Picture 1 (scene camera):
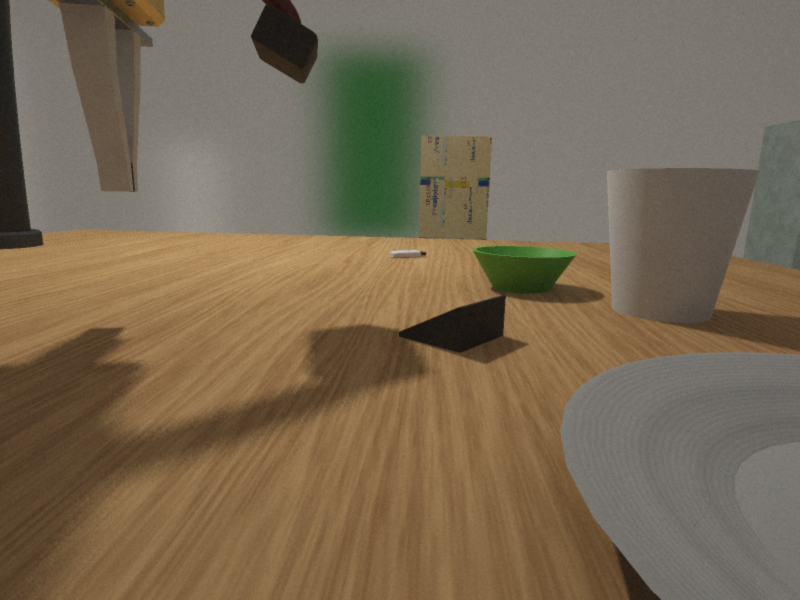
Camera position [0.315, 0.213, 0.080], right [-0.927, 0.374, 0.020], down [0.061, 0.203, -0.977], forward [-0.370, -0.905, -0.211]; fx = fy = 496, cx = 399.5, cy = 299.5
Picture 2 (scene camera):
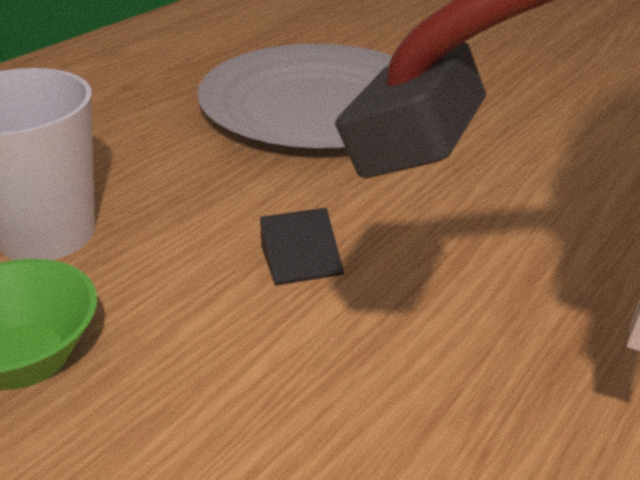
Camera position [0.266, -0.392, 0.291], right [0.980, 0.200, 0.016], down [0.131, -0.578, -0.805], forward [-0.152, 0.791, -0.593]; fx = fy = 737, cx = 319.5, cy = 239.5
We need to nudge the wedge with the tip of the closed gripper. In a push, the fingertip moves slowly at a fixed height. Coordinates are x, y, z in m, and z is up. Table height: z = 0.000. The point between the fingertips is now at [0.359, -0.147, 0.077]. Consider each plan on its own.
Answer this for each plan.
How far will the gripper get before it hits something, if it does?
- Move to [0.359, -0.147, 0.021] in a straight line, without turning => All the way
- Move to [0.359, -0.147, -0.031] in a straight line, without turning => About 0.077 m
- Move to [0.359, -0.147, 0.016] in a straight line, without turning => All the way
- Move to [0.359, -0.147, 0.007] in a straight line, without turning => All the way
